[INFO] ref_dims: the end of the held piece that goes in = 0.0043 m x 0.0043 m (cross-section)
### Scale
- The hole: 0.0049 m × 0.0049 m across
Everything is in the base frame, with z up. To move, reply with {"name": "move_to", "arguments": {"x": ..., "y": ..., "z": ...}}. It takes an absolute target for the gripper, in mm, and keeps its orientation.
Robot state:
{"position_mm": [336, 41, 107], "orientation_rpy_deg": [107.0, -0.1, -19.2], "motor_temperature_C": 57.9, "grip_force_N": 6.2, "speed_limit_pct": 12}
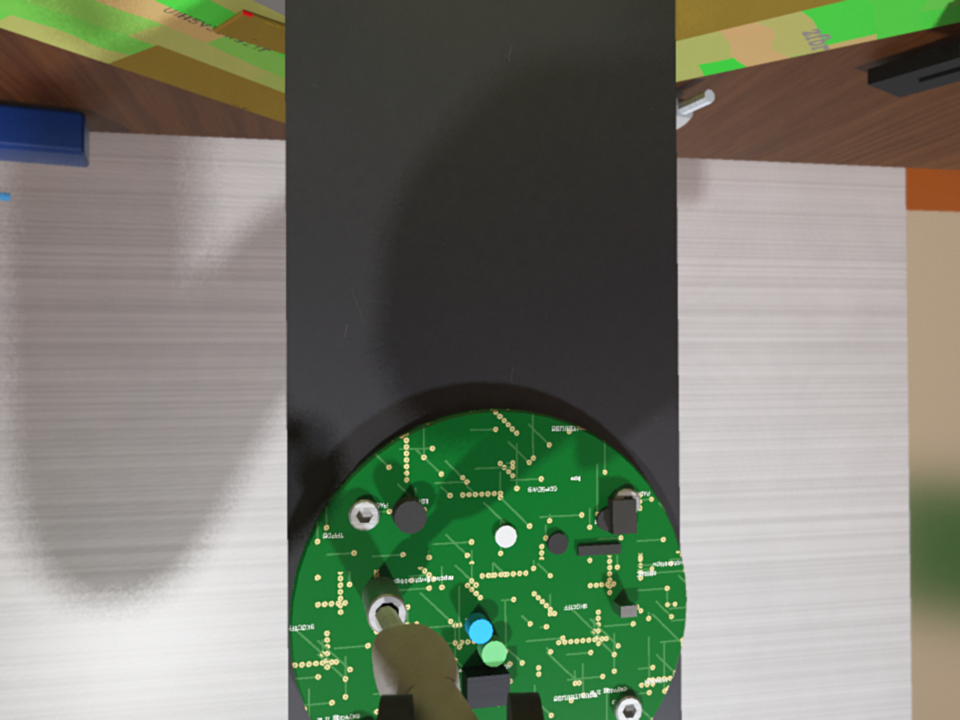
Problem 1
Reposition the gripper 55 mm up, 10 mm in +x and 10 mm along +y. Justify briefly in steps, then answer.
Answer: Now at [336, 41, 107]
Move by [10, 10, 55]
x: 336 + 10 = 346
y: 41 + 10 = 51
z: 107 + 55 = 162
Final answer: {"name": "move_to", "arguments": {"x": 346, "y": 51, "z": 162}}
